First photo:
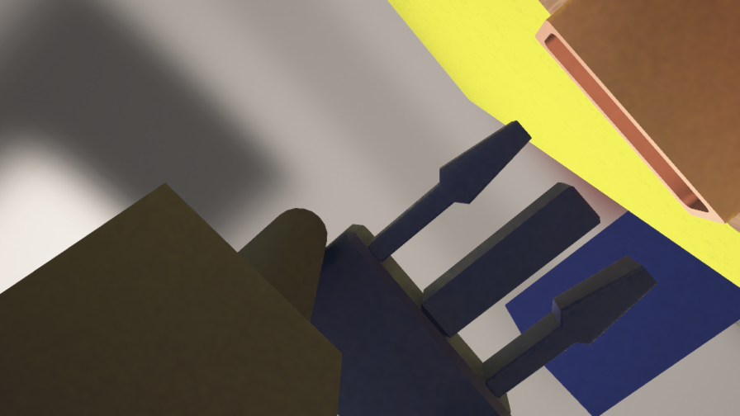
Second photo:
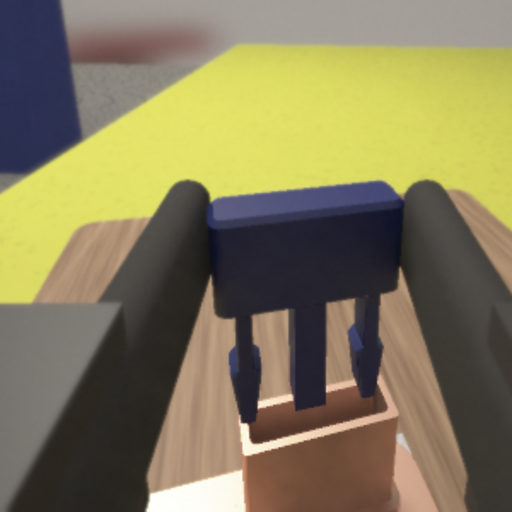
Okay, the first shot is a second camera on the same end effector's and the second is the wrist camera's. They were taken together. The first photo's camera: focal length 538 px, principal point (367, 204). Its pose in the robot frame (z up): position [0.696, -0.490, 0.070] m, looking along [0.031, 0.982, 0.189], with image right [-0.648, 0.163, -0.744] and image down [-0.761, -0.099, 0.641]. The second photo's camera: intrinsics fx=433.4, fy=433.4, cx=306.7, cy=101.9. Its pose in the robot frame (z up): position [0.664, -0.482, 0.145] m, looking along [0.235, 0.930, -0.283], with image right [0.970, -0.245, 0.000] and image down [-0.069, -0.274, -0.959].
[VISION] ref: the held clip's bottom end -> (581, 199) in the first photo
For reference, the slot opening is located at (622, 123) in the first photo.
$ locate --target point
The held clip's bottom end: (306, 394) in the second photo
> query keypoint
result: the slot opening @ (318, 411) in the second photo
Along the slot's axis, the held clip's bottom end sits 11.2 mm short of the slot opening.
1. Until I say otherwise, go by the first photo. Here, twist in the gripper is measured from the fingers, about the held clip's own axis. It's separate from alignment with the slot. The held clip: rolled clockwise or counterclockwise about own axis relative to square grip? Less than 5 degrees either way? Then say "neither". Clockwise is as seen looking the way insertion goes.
Counterclockwise
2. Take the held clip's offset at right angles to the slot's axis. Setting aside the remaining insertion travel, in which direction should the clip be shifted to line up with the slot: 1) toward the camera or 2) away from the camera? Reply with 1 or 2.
2
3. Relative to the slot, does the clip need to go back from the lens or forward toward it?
Back from the lens, 4 mm.
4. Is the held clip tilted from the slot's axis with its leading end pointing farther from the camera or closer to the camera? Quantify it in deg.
0 degrees
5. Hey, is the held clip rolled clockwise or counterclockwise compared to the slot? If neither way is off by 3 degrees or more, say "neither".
neither
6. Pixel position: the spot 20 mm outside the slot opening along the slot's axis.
(507, 215)
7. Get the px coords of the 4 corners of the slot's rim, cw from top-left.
(552, 31), (712, 213), (687, 207), (542, 42)
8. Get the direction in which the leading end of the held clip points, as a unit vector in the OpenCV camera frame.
[0.74, -0.64, -0.19]
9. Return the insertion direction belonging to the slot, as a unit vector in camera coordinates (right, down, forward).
[0.74, -0.64, -0.19]
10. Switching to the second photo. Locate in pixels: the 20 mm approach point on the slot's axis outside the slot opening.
(318, 339)
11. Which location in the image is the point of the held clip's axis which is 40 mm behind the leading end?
(306, 224)
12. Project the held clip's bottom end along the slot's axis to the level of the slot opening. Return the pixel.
(306, 434)
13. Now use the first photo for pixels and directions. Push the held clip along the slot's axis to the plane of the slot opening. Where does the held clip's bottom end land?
(652, 143)
